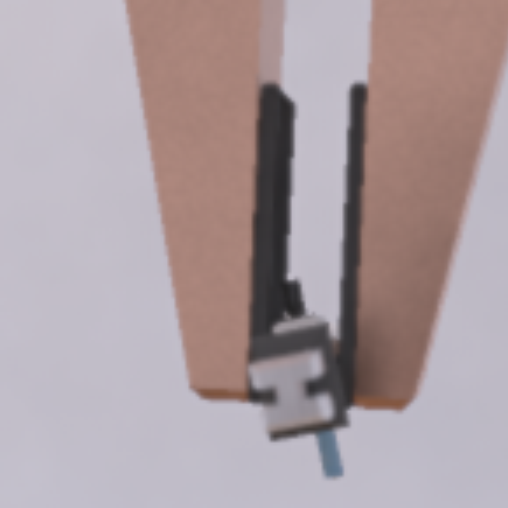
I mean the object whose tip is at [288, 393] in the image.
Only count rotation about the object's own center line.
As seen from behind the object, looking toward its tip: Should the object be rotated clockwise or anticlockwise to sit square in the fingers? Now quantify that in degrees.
anticlockwise, 14°
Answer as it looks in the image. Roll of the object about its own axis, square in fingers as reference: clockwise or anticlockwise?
anticlockwise
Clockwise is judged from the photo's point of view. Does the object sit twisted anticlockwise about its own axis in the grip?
yes
